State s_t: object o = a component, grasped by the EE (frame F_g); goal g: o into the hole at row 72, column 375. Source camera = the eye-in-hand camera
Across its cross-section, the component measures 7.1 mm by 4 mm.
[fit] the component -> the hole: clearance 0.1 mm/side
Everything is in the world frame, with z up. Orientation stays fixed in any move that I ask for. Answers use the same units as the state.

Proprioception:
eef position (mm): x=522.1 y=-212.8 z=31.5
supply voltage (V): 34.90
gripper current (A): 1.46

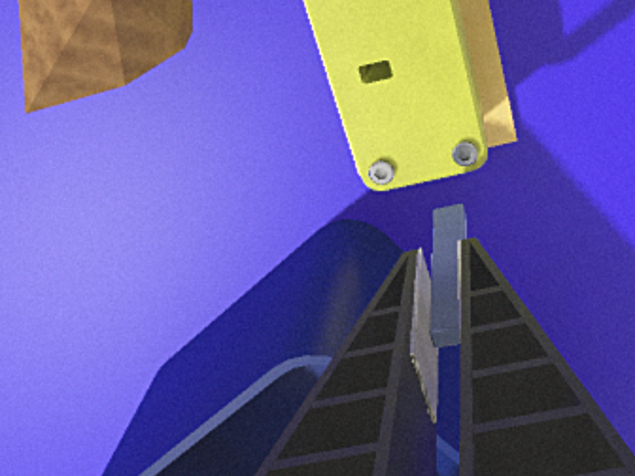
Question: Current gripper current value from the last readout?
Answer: 1.46 A

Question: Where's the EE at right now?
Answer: x=522.1 y=-212.8 z=31.5
